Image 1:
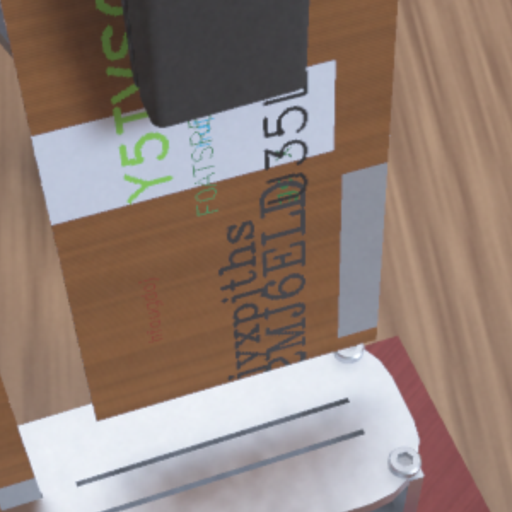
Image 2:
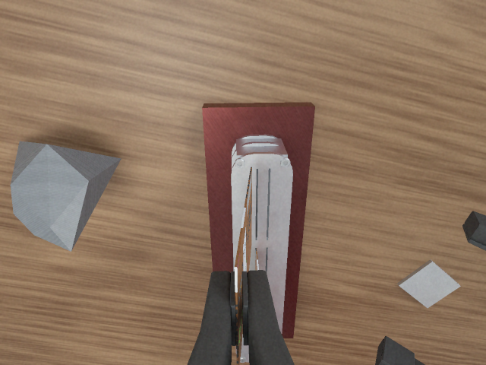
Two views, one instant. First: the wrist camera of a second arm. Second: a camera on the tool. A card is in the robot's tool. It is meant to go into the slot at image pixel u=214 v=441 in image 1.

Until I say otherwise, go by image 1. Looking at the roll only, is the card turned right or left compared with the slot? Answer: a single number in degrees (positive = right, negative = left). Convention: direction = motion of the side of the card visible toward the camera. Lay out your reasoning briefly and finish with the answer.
Across its tip, its midline runs from (103, 418) to (368, 340)
Matched to the slot, that would run from (103, 418) to (368, 340)
So it's rolled about 0°
Final answer: 0

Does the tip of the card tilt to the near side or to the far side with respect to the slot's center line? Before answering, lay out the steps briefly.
If it were straight, the card would be seen about 35° from end-on
It's seen about 41° from end-on
Its back end leans 41 - 35 = 6° to the far side, so its tip points to the near side
Final answer: near side

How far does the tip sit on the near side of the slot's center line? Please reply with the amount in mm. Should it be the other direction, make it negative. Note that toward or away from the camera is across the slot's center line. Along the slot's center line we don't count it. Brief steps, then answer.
Image 1: tip at (238, 379), slot at (214, 441)
Image 2: tip at (251, 207), slot at (256, 206)
Let g be the gap along the axis, d the offset away from image 1's camera, and s the offset to the right in image 1
s ≈ 5.1 mm
In image 1 it looks 11.0 mm out along the axis: 0.53 g + 0.85 d - 0.02 s = 11.0
In image 2 it looks 0.1 mm out along the axis: 0.52 g - 0.33 d - 0.79 s = 0.1
Solving: g = 11.6 mm, d = 5.8 mm
Final answer: -5.8
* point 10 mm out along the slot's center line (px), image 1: (212, 412)
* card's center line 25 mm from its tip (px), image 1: (231, 280)
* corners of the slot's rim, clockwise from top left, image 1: (80, 480), (342, 398), (344, 403), (82, 485)
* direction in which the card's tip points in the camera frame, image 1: [0.05, 0.60, 0.80]
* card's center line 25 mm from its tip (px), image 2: (248, 230)
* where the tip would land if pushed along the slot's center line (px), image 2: (250, 198)
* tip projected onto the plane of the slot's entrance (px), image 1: (240, 413)
